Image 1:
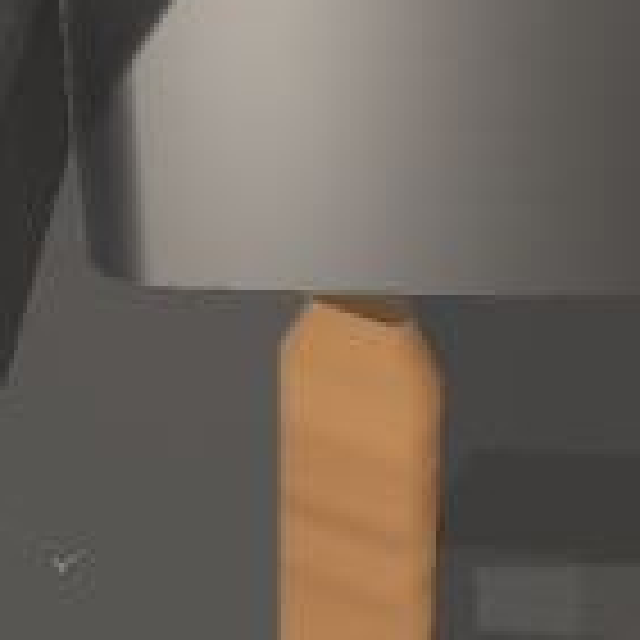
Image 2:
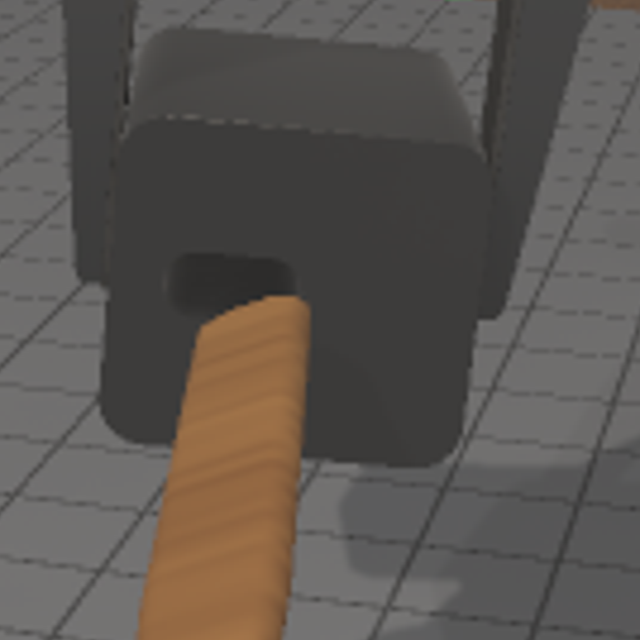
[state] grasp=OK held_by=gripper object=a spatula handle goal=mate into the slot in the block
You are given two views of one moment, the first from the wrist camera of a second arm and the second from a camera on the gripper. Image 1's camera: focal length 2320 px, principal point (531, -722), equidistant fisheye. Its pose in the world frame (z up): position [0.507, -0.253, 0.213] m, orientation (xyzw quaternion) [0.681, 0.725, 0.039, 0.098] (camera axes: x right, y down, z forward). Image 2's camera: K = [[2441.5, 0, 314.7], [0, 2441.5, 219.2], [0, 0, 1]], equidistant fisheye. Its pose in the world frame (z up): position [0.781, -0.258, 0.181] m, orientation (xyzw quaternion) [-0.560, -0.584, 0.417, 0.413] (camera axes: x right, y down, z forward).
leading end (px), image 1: (361, 304)
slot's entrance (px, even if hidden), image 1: (321, 138)
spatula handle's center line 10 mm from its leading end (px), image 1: (358, 443)
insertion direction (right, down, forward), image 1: [0.00, -0.99, -0.15]
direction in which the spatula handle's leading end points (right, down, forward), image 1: [0.05, -0.99, -0.15]
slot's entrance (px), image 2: (232, 288)
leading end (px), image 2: (256, 314)
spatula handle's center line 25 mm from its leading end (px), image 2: (241, 416)
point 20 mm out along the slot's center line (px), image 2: (231, 362)
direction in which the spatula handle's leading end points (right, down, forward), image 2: [0.02, -0.27, 0.96]
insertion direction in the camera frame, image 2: [-0.03, -0.28, 0.96]
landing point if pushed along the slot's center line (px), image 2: (255, 278)
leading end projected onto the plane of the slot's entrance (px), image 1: (355, 149)
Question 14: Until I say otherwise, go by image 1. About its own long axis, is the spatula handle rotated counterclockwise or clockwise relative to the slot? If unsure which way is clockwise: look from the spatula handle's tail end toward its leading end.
counterclockwise
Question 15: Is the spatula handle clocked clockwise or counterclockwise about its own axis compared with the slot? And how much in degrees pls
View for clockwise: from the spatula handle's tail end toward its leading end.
26° counterclockwise
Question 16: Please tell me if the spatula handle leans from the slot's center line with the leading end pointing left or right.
right
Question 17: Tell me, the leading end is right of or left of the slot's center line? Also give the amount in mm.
1.8 mm right
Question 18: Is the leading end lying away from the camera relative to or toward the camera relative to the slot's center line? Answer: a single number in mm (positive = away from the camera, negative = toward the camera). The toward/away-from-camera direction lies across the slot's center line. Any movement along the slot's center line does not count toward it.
-1.3
